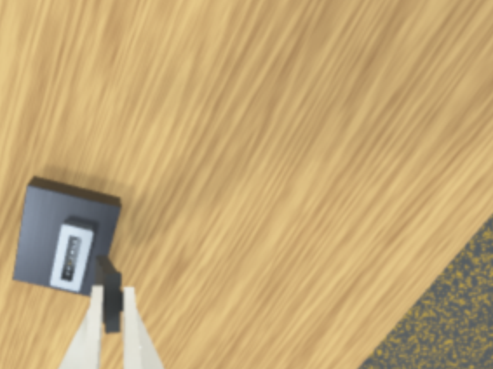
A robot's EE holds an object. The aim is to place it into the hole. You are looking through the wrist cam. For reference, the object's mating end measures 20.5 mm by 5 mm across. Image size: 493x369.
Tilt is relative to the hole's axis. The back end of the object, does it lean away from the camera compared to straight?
No

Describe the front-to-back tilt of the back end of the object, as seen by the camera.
Leaning toward the camera

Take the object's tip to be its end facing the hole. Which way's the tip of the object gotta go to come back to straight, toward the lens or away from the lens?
Toward

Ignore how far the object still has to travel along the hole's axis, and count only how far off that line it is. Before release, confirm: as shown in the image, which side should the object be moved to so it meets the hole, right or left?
Left

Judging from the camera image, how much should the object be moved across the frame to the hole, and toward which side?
13.5 mm toward the left

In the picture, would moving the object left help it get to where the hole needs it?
Yes

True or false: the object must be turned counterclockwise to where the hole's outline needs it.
False

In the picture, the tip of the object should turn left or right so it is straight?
right
